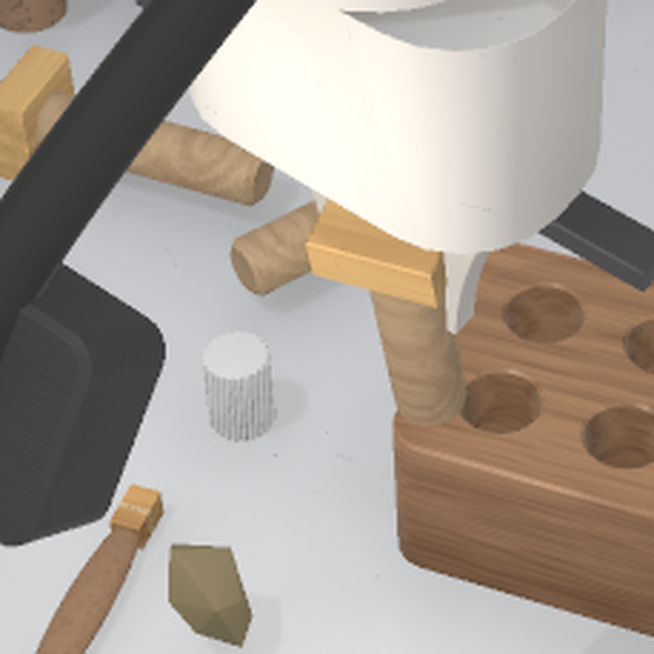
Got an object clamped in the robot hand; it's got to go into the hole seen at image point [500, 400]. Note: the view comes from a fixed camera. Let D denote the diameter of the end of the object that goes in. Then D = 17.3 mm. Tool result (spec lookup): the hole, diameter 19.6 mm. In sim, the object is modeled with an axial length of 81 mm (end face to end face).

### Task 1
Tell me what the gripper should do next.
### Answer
Swing the object's tail end 5 degrees to the right and 12 degrees away from the viewer, pivoting on its leading end. Move the object 16.5 mm to the right. Then guide it straight in.
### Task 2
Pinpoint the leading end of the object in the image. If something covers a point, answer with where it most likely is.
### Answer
(431, 398)
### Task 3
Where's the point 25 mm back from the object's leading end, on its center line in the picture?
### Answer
(420, 344)
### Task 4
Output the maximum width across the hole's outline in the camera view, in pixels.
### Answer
82 px
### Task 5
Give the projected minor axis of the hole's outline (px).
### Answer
60 px
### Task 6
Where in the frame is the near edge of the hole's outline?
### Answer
(501, 431)
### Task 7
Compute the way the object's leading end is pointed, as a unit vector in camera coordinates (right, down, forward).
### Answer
[0.09, 0.56, 0.82]
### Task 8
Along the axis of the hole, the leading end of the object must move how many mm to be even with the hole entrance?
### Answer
1.7 mm
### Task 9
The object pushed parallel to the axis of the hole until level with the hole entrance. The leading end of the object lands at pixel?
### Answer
(431, 402)
